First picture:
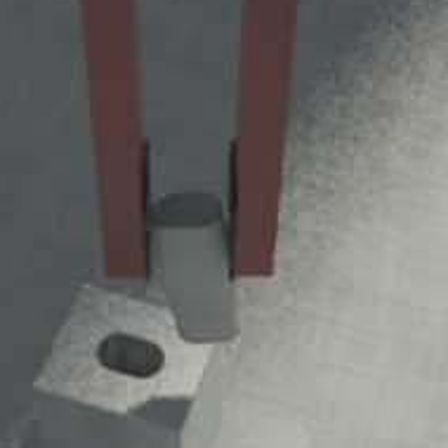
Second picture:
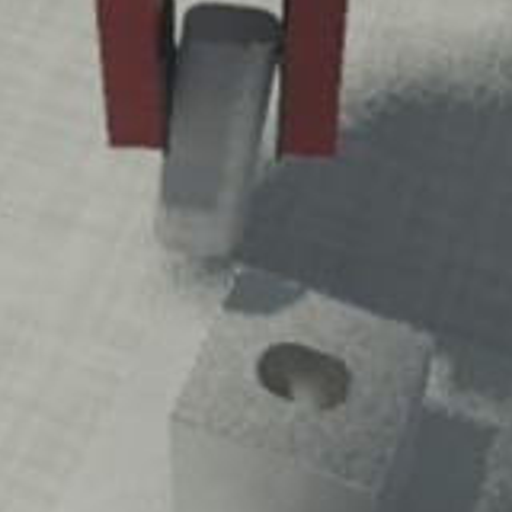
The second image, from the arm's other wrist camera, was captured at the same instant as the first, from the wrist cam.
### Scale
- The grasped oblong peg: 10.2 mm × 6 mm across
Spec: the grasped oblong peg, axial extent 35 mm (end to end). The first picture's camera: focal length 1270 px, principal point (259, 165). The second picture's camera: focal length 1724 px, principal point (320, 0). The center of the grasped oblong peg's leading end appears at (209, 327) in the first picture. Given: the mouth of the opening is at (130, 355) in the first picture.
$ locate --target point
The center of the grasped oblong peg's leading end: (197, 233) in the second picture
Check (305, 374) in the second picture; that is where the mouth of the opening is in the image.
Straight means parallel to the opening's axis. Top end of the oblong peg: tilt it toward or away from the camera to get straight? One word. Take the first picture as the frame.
away
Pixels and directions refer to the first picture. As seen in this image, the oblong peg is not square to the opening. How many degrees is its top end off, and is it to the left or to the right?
6.5 degrees, to the left
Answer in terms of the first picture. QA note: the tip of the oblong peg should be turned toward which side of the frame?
Left
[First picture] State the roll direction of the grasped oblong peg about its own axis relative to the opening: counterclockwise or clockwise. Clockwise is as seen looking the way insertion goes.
counterclockwise
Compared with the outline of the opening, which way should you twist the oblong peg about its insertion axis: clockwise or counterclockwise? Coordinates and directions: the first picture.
Twist it clockwise.
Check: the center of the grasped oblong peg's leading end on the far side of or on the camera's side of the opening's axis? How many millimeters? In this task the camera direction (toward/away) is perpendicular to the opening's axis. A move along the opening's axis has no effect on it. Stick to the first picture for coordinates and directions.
7.3 mm to the camera's side
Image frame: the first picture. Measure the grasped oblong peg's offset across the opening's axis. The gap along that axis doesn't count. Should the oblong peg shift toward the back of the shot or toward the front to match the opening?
Toward the back
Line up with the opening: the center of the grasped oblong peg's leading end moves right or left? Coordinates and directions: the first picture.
left
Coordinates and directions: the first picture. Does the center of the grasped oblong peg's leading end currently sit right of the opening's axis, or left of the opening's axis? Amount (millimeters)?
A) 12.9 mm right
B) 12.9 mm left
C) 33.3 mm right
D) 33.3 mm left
A
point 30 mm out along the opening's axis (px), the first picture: (123, 253)
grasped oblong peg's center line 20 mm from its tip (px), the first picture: (196, 264)
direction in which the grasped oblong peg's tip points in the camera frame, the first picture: [0.06, 0.55, 0.83]
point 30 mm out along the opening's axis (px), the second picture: (315, 244)
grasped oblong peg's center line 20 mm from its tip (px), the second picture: (216, 120)
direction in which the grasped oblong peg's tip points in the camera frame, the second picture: [-0.15, 0.69, 0.71]
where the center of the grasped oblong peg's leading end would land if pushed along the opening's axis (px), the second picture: (199, 319)
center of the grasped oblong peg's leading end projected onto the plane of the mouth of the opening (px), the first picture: (208, 390)
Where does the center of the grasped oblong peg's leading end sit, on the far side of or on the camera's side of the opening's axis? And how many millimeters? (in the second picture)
7.2 mm to the far side
